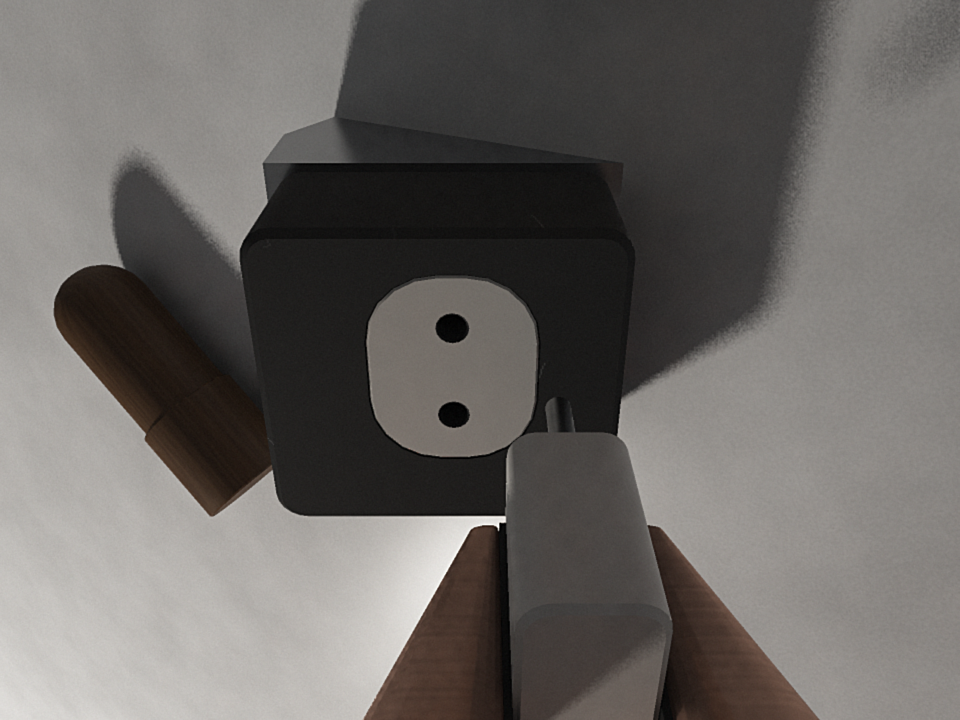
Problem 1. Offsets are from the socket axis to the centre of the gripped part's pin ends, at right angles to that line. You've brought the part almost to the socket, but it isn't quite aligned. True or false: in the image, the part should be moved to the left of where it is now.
True

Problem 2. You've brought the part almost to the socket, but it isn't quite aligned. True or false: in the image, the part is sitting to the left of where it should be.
False

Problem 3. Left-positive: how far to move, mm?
18.0 mm

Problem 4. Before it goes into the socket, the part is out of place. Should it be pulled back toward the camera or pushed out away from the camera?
Pulled back

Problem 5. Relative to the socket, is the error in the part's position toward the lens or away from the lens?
Away from the lens

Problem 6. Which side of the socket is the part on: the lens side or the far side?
the far side
